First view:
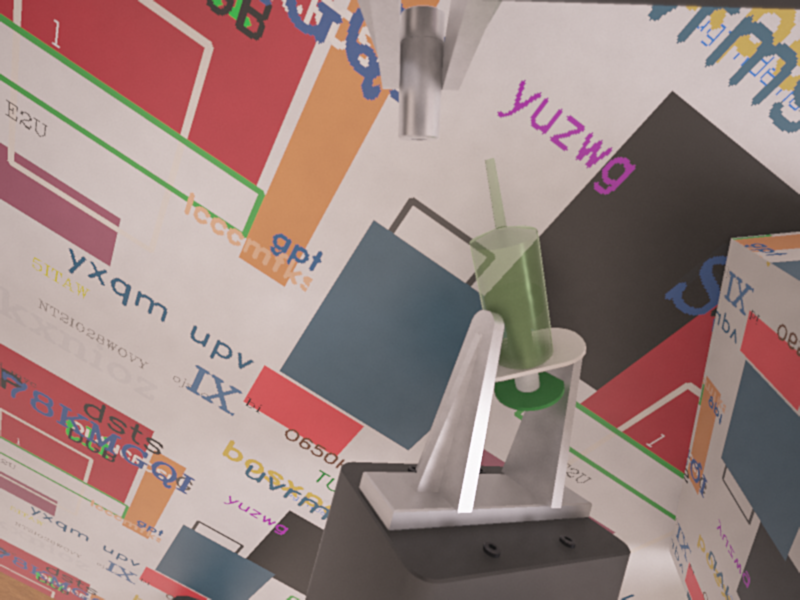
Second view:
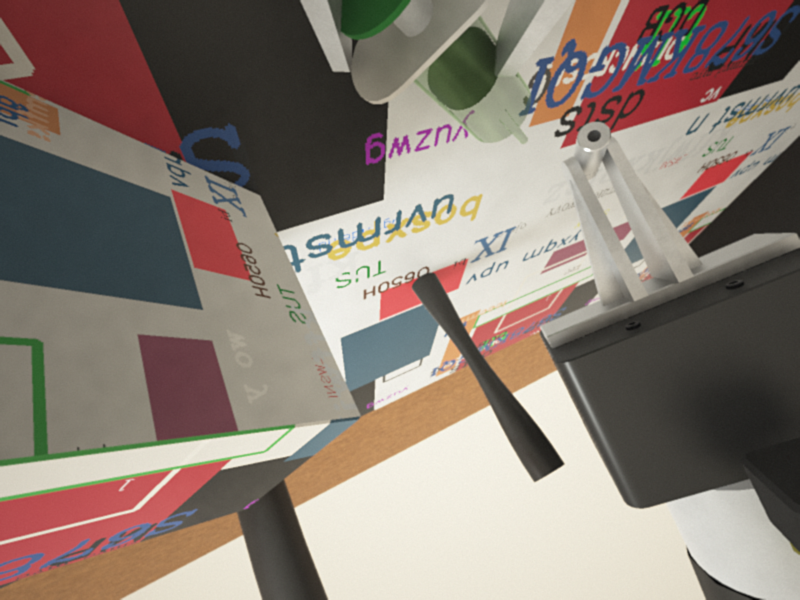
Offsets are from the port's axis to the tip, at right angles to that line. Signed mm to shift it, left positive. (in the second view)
-23.7 mm
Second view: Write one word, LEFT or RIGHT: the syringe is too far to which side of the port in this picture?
LEFT
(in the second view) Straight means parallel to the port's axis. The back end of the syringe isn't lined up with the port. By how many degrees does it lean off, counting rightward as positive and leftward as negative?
-18°
